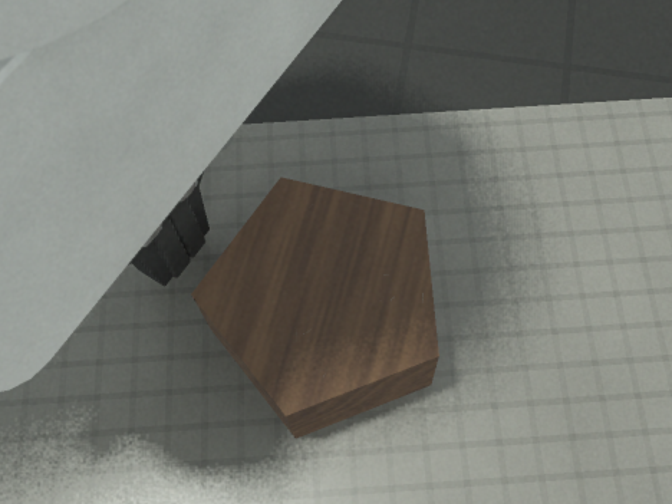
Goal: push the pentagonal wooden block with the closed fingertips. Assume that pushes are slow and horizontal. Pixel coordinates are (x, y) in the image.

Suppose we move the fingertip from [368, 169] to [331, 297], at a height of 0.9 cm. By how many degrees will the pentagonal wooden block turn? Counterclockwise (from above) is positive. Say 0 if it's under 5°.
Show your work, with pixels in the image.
In the image, it goes mostly down.
The center of mass is at [326, 305]. Projected to the push's height, it's at [327, 310].
The push's line passes through the center of mass.
Pushing down, through the center of mass, slides it with almost no turn.
Answer: 0
